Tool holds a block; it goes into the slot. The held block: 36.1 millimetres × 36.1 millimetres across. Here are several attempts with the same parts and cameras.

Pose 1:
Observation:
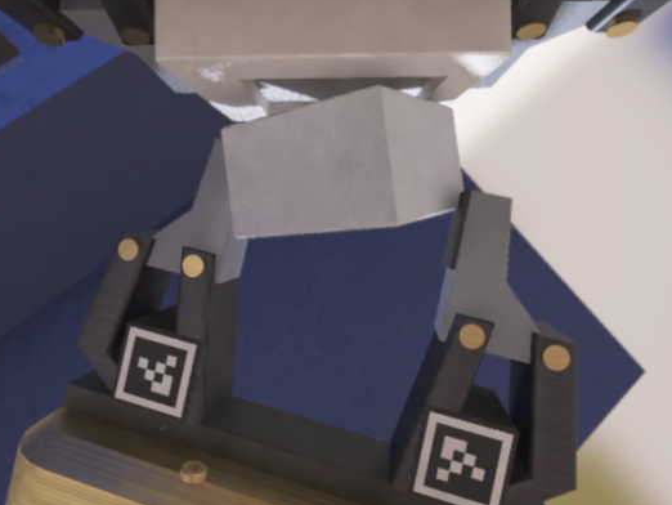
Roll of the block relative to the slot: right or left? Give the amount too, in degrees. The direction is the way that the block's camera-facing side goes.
left, 33 deg

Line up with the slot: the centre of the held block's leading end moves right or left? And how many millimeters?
left, 0.3 mm

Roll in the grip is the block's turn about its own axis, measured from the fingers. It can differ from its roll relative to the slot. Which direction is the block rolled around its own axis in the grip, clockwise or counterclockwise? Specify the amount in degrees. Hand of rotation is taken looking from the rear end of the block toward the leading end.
counterclockwise, 24 deg

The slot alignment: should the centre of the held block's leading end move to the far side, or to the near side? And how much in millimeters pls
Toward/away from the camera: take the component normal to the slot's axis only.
far side, 2.2 mm

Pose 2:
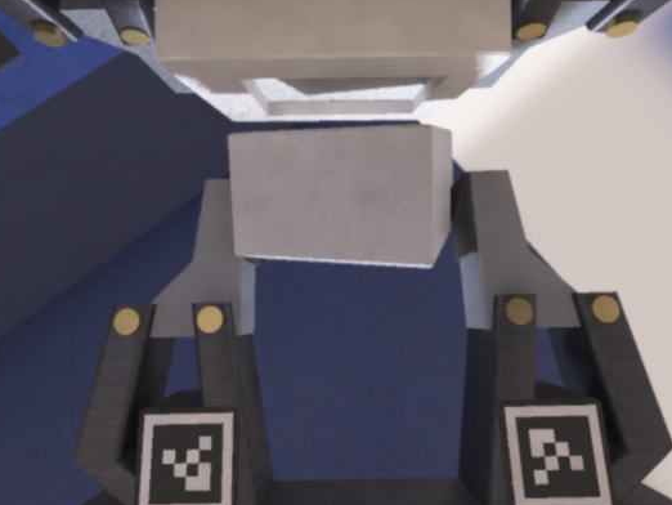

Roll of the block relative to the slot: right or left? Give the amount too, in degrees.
left, 19 deg

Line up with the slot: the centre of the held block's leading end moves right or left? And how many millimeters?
left, 2.4 mm

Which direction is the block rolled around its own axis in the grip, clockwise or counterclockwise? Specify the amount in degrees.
counterclockwise, 19 deg

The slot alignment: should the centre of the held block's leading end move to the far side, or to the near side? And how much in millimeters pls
far side, 6.5 mm

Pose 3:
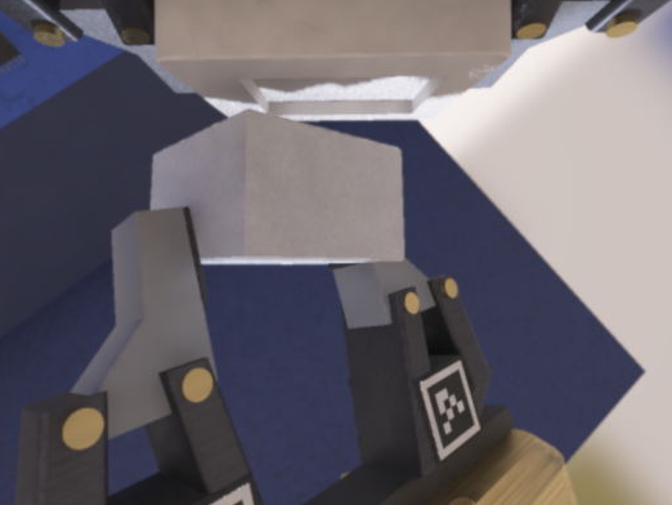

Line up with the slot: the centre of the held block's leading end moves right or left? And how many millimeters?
right, 14.0 mm

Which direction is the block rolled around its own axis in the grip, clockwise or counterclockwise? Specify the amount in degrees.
clockwise, 1 deg

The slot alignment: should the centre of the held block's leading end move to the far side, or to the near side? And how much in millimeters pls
far side, 5.7 mm
